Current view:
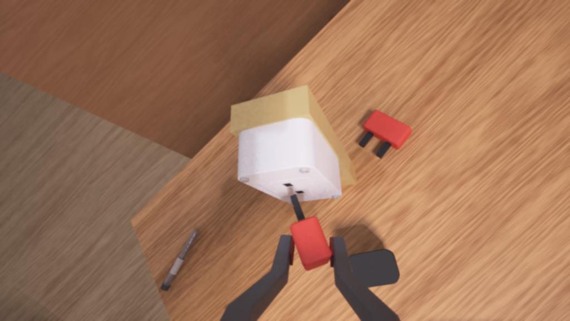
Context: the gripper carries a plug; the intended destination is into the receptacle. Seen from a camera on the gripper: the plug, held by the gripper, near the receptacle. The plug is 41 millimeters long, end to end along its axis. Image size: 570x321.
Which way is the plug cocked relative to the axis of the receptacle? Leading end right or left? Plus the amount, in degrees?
left, 17 deg

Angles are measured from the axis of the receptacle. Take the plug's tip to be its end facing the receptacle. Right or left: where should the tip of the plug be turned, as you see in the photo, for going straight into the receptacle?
right

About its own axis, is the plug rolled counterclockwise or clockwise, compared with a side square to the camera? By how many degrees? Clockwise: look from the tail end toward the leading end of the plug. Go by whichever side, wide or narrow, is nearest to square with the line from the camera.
clockwise, 2 deg

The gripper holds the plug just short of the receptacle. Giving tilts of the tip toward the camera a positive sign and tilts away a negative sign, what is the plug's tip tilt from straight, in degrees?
-7°

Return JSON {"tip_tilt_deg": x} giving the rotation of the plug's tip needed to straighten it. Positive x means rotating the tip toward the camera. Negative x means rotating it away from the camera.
{"tip_tilt_deg": 7}

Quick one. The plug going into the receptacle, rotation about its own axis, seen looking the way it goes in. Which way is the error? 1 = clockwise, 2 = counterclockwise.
1

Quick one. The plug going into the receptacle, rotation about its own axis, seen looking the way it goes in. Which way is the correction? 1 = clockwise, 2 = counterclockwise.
2

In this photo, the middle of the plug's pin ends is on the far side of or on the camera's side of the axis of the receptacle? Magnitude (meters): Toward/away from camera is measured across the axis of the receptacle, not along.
Unclear from this view: probably between 0.0070 m to the camera's side and 0.0050 m to the far side. A closer look or another angle would help.

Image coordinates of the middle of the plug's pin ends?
[294, 201]

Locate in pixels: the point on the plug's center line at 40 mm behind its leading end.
[317, 262]

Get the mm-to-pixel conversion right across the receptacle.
1.5

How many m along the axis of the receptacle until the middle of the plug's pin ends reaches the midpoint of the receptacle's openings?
0.0097 m

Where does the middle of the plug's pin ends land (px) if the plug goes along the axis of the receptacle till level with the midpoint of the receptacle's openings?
[294, 187]

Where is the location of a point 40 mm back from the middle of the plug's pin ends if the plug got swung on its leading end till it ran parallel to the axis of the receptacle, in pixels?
[297, 267]

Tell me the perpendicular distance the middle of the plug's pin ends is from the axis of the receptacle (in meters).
0.0034 m
